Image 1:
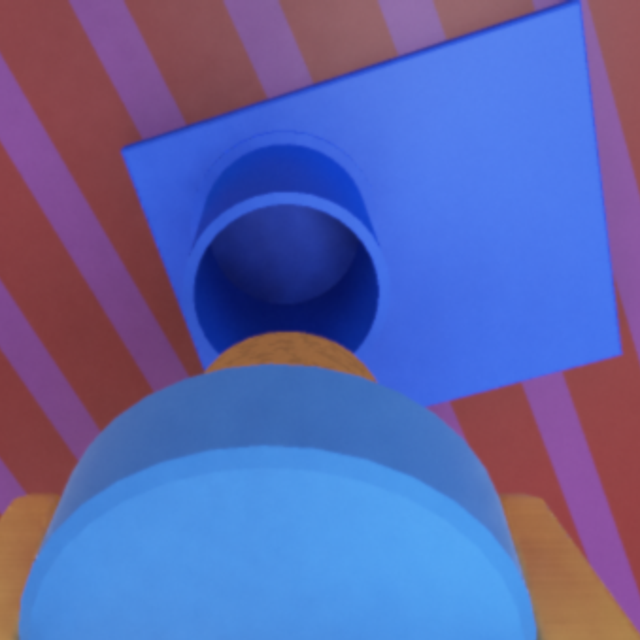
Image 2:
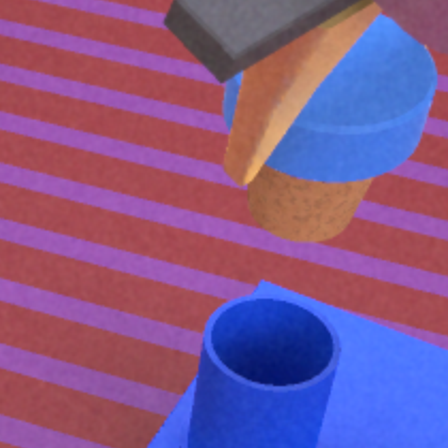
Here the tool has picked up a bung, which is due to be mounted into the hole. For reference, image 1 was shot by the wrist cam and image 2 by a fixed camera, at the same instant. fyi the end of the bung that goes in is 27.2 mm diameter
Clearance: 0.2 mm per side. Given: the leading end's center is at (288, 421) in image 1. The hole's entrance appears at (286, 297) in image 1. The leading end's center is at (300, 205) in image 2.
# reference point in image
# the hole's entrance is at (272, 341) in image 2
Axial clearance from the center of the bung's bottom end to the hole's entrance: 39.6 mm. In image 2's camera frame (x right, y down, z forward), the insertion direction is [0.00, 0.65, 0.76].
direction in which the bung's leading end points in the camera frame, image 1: [0.04, -0.54, 0.84]
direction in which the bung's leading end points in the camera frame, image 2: [-0.01, 0.60, 0.80]
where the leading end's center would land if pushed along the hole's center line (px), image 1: (285, 297)

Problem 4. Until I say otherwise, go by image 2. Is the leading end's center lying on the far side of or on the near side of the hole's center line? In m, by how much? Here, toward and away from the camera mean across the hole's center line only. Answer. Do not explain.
0.0001 m to the near side
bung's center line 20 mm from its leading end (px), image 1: (281, 535)
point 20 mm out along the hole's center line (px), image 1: (287, 350)
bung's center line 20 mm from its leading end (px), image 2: (318, 130)
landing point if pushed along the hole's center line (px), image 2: (271, 341)

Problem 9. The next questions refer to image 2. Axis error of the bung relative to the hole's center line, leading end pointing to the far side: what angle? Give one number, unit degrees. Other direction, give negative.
3

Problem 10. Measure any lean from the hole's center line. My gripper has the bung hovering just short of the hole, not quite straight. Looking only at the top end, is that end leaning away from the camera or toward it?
Toward the camera.

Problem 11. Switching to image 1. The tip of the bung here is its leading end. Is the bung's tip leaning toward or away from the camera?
It's leaning toward the camera.
